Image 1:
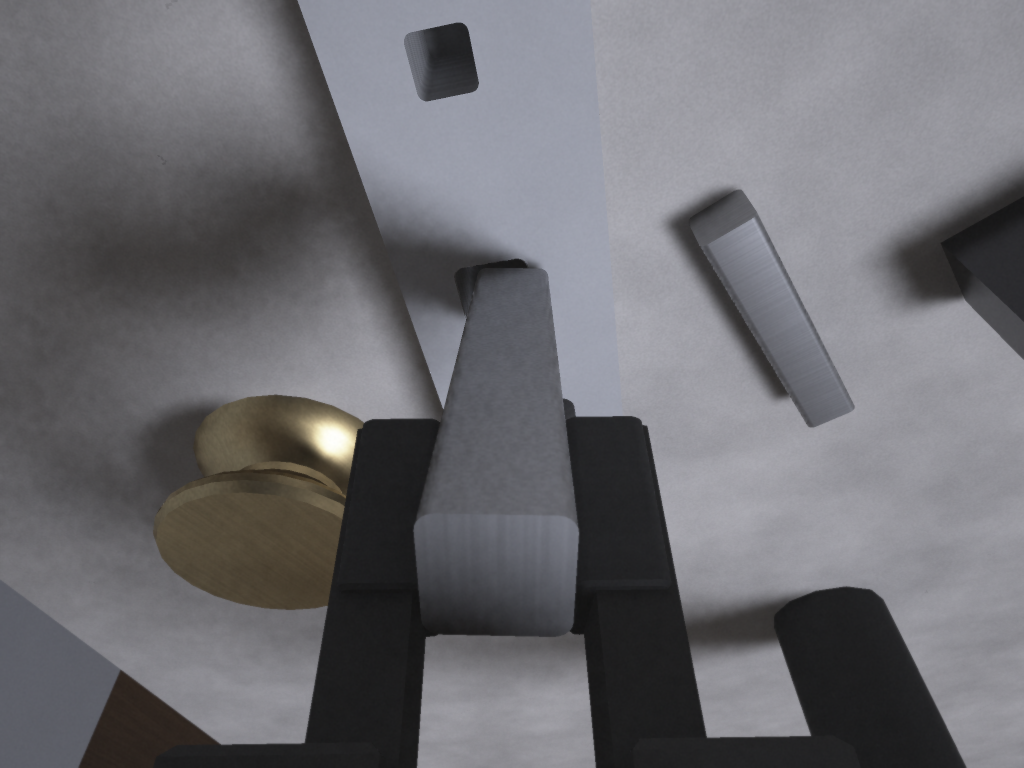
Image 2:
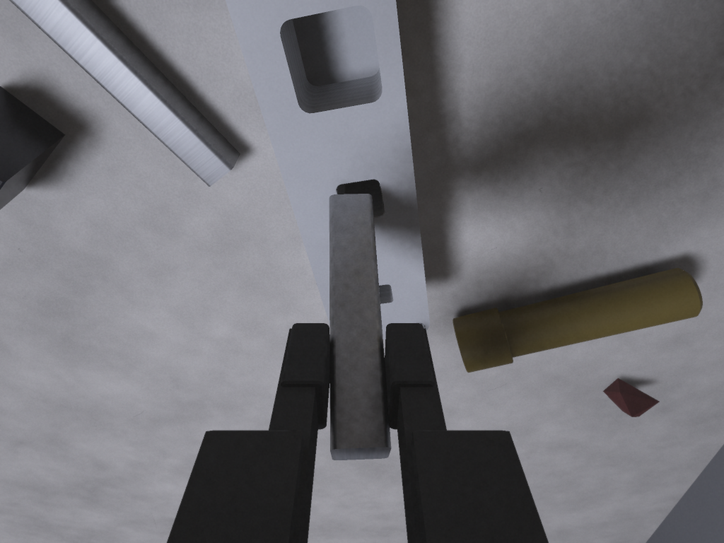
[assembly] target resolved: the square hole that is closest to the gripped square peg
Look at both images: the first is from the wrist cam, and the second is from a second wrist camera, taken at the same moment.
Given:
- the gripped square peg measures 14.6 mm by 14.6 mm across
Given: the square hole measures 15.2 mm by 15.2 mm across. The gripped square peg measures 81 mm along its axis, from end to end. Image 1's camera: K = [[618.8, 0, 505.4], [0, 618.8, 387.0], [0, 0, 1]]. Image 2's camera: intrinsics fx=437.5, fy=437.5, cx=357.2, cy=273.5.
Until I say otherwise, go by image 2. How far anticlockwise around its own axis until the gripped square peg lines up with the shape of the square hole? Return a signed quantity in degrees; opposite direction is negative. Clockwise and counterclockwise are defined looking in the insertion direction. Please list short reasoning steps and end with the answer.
Across its leading end, its midline runs from (329, 209) to (371, 208)
Matched to the square hole, that would run from (330, 211) to (371, 205)
So it's rolled about 10° clockwise
Answer: +10

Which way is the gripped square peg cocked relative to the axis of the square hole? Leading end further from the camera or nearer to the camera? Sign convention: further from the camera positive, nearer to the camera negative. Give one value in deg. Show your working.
If it were straight, the gripped square peg would be seen about 32° from end-on
It's seen about 49° from end-on
Its rear end leans 49 - 32 = 17° further from the camera, so its leading end points nearer to the camera
Answer: -17

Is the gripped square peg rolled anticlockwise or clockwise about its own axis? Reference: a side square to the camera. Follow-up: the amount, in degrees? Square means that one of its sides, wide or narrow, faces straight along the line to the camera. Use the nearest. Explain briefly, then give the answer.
Across its leading end, its midline runs from (329, 209) to (371, 208)
Square to the camera, that would run from (329, 209) to (371, 207)
So it's rolled about 1° clockwise
Answer: 1 degree clockwise

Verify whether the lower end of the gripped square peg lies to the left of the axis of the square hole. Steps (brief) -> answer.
Leading end at (350, 208), square hole at (360, 201)
Gap along the axis ≈ 4.0 mm
Pushed straight in, it lands at (351, 202)
Its miss has a component of 9.7 px to the left
Scale that way ≈ 2.81 px/mm
Offset = 9.7 / 2.81 = 3.5 mm
Answer: yes

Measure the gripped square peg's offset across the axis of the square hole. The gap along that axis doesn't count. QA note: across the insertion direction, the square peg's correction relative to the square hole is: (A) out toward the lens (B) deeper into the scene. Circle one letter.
A

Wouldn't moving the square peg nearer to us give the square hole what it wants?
Yes

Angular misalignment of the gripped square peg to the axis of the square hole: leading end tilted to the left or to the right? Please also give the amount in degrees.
3 degrees left

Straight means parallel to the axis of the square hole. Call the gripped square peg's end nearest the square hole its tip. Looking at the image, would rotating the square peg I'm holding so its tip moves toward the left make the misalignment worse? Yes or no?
Yes
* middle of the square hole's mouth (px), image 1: (496, 294)
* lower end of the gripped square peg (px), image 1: (512, 302)
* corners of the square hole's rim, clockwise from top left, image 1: (453, 270), (525, 257), (536, 317), (469, 327)
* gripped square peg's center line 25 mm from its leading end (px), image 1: (509, 348)
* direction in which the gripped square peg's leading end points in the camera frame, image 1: [0.03, -0.44, 0.90]
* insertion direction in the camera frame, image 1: [-0.02, -0.68, 0.73]
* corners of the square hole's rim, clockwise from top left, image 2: (335, 185), (378, 178), (385, 215), (344, 221)
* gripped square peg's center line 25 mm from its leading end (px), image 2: (353, 268)
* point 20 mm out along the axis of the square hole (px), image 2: (360, 233)
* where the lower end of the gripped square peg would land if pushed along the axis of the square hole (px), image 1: (512, 291)

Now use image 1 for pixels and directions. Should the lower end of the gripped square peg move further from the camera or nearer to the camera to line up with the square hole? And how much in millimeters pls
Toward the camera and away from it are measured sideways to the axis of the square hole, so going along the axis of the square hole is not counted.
0.6 mm further
